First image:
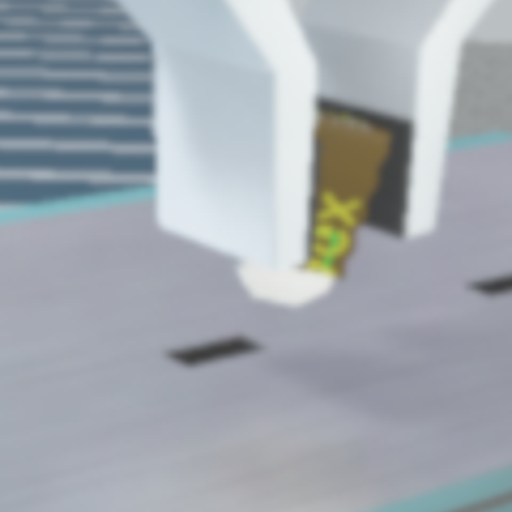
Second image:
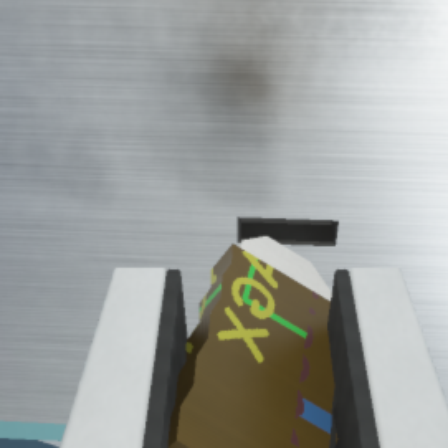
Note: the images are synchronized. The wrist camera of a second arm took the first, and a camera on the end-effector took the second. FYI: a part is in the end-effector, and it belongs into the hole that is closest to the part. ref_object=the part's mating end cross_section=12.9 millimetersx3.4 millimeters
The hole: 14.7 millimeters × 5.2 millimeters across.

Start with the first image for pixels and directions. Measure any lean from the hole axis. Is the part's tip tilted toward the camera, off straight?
Yes.
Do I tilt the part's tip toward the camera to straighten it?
No.
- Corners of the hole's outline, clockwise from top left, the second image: [240, 219], [335, 222], [333, 244], [240, 241]
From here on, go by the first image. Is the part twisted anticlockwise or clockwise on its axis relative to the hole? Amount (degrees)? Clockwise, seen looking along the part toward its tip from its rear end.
Clockwise, 28.1 degrees
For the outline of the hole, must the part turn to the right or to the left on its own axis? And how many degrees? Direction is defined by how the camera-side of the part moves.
Right, 28.1 degrees
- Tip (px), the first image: [274, 299]
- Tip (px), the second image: [285, 252]
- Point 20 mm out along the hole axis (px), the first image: [228, 221]
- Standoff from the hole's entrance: 11 mm
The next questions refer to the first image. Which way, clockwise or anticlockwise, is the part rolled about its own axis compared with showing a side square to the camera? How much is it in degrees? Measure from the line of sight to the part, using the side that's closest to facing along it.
Anticlockwise, 20.7 degrees
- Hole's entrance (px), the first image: [215, 350]
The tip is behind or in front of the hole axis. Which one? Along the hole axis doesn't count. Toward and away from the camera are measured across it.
In front
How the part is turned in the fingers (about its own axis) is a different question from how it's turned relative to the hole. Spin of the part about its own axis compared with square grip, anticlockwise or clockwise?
Clockwise
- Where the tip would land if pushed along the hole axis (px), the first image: [266, 372]
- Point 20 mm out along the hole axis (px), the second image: [290, 365]
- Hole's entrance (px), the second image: [287, 232]
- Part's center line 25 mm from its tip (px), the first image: [329, 129]
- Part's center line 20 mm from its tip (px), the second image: [252, 413]
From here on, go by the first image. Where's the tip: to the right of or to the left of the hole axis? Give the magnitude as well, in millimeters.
Right, 8 mm
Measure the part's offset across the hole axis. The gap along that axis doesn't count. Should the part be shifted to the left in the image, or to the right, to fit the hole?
It should be shifted to the left.
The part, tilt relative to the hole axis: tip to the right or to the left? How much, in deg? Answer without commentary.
Left, 11.2 degrees
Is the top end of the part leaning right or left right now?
Right
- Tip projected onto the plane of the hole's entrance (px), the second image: [283, 187]
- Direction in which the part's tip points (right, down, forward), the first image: [-0.24, 0.92, 0.31]
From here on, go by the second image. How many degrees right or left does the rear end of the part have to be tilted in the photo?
10.2° right.
